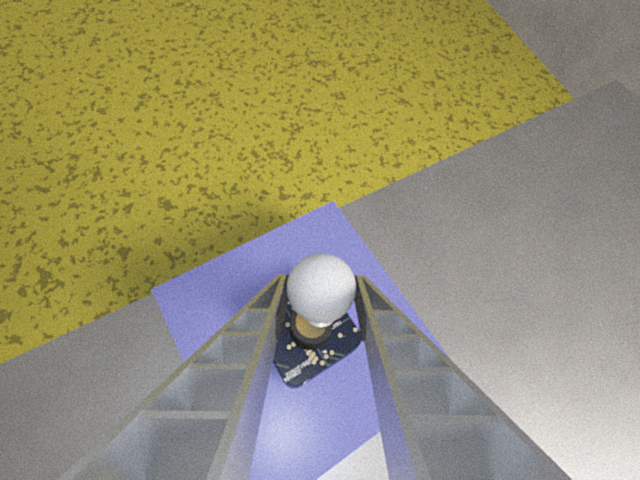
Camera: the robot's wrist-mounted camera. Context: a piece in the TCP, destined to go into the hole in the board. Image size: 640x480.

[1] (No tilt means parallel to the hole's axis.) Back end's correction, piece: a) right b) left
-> a
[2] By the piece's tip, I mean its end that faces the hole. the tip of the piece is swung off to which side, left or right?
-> right
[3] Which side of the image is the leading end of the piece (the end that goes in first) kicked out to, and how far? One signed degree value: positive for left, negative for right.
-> -5°
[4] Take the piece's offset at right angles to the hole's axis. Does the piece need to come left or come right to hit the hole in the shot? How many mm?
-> Left, 2.4 mm
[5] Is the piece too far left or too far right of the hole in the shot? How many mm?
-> Right, 2.4 mm
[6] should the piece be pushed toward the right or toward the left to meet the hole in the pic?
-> toward the left
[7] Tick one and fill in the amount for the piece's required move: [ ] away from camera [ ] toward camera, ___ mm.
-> Toward camera, 1.3 mm
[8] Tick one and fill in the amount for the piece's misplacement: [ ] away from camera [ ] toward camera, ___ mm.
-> Away from camera, 1.3 mm
